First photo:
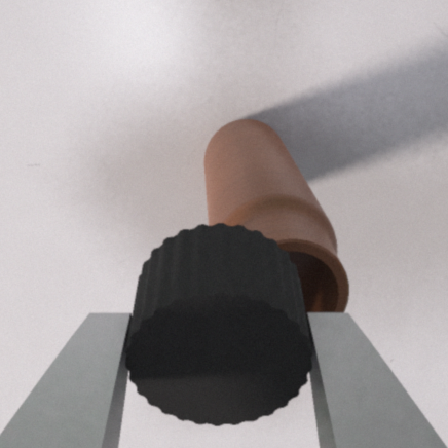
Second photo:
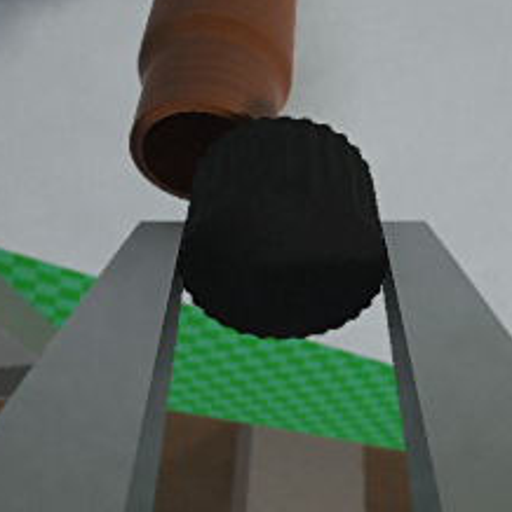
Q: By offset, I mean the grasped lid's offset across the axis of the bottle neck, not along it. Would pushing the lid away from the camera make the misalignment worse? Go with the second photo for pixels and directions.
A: Yes

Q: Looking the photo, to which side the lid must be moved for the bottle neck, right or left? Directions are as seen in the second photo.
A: Left

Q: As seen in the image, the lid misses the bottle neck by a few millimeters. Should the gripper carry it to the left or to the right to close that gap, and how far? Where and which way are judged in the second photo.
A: To the left, 14.5 mm

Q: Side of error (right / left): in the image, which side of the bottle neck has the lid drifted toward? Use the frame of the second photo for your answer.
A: Right

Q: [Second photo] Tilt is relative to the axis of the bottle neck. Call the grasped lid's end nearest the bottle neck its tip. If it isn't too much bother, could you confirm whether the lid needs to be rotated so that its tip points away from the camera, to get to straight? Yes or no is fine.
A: No
